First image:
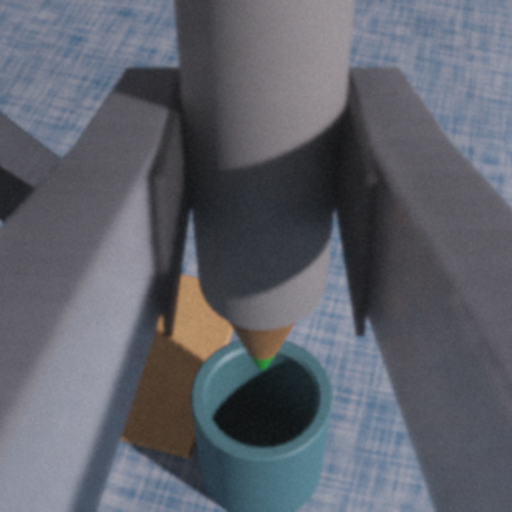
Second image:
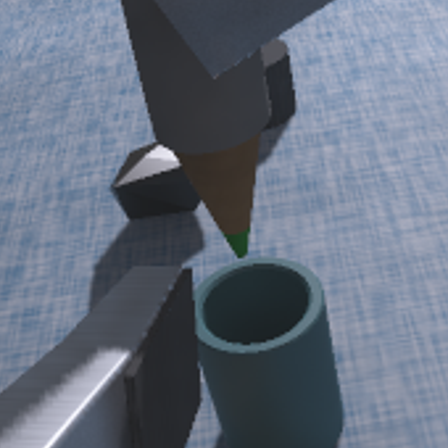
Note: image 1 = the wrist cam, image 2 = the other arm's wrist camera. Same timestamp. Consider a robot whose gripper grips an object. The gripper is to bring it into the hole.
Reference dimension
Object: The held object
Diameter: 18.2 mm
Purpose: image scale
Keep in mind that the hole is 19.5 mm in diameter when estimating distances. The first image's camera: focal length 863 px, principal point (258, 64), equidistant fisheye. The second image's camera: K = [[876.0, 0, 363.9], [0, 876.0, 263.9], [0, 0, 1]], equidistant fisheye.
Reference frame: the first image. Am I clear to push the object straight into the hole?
Yes. It's lined up and straight, so push it straight in.
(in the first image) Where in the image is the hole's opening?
(261, 395)
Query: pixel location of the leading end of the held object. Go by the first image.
(261, 364)
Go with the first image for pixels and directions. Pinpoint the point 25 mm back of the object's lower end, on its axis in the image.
(262, 282)
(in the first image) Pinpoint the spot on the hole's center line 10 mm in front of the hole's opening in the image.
(261, 369)
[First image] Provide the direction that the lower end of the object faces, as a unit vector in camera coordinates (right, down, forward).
[0.00, 0.74, 0.67]
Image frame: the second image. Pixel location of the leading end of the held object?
(241, 254)
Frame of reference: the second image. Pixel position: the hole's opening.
(254, 302)
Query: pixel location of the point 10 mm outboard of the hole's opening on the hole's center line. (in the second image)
(244, 260)
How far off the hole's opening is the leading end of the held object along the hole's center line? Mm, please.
11 mm
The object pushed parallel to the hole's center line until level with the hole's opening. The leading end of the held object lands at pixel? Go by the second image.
(253, 302)
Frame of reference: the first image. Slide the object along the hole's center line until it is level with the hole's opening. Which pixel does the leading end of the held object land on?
(261, 394)
